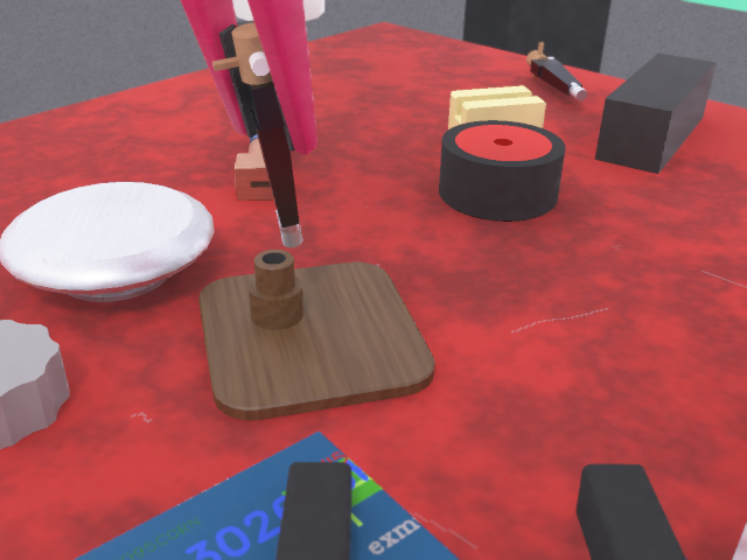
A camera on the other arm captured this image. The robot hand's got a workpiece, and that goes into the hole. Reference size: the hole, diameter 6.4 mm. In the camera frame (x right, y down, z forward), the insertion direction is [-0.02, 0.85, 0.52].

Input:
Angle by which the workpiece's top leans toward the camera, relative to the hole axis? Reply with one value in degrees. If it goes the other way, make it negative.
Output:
7
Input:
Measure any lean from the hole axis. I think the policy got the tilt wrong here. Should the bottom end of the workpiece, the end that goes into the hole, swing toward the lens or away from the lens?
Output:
toward
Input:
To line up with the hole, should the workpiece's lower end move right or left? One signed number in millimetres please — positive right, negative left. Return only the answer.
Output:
-5
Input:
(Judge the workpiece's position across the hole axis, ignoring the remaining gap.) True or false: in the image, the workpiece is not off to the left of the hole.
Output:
True
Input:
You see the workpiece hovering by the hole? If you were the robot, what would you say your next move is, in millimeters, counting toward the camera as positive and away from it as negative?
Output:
+6 mm
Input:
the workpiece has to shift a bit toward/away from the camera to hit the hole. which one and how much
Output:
toward, 6 mm
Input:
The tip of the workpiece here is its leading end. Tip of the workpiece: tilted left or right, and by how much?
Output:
Right by 7°
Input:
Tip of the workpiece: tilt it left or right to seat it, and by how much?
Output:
Left by 7°
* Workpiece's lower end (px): (292, 242)
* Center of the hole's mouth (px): (273, 258)
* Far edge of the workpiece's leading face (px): (292, 236)
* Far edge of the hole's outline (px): (273, 252)
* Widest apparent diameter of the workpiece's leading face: 21 px
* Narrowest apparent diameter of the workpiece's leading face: 12 px
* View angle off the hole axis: 60 degrees
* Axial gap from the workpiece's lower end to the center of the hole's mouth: 2 mm
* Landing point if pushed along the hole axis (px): (293, 247)
